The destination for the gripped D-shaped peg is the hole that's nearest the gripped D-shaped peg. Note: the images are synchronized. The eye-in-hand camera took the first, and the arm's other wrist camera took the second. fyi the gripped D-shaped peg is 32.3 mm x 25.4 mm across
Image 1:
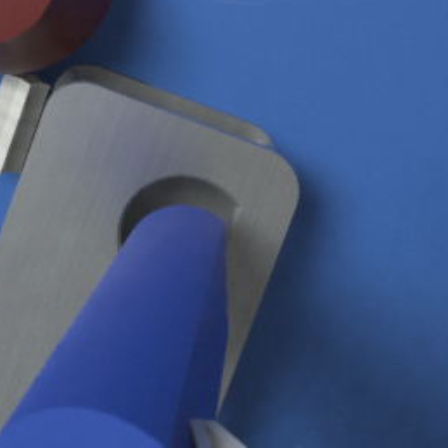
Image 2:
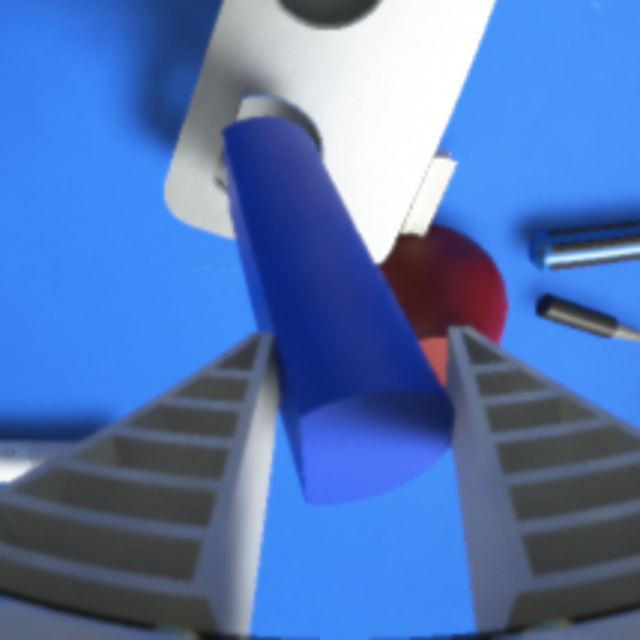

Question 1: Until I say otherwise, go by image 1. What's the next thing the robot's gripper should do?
Tilt the gripped D-shaped peg's tail end 11 degrees to the right and 9 degrees away from the viewer, pivoting on its leading end. Turn it 21 degrees clockwise, as seen from its tail end. Move the gripped D-shaped peg 0.7 mm to the right and 1.3 mm toward the viewer. Then guide it straight in.
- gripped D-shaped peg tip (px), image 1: [187, 273]
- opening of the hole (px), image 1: [183, 241]
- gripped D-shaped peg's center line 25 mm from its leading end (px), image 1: [173, 315]
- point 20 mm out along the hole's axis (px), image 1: [191, 278]
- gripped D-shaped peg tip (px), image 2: [260, 169]
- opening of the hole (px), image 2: [261, 152]
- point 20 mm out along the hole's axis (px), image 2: [257, 183]
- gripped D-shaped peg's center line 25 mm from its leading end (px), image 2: [277, 222]
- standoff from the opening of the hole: 14.5 mm
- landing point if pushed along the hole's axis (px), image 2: [263, 148]
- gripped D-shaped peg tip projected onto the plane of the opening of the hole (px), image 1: [182, 246]
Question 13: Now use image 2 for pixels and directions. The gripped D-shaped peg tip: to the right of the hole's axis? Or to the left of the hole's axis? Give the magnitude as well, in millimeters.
0.2 mm right
